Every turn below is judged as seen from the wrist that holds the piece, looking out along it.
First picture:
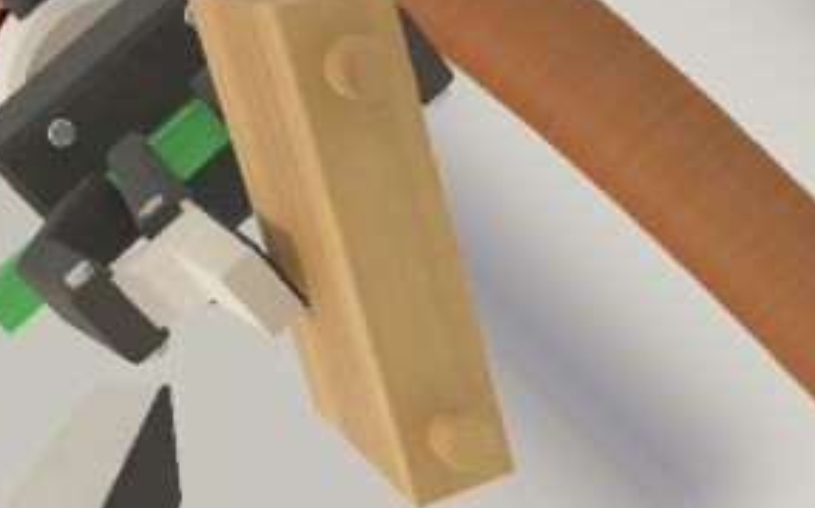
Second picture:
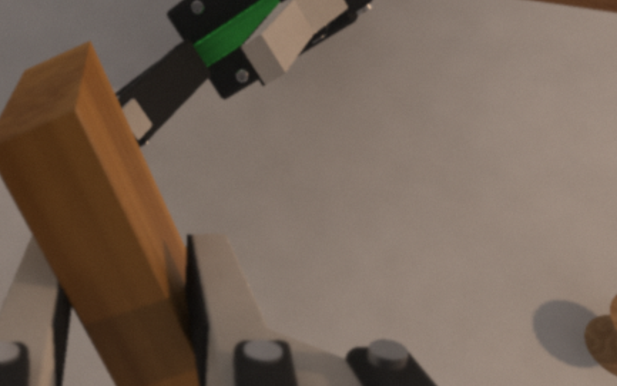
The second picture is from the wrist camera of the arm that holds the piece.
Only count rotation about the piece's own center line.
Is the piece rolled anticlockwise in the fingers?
Yes

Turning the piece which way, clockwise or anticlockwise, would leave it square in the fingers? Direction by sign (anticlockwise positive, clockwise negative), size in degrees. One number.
-24
